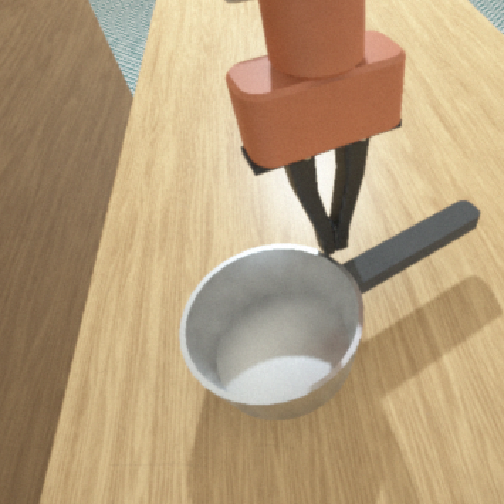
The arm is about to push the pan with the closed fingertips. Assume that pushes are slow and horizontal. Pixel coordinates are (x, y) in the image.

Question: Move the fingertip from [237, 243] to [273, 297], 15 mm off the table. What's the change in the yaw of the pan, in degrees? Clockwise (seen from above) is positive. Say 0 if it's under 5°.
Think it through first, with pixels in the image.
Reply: In the image, it goes mostly down.
The center of mass is at [292, 328].
The push's line passes through the center of mass.
Pushing down, through the center of mass, slides it with almost no turn.
Answer: 0
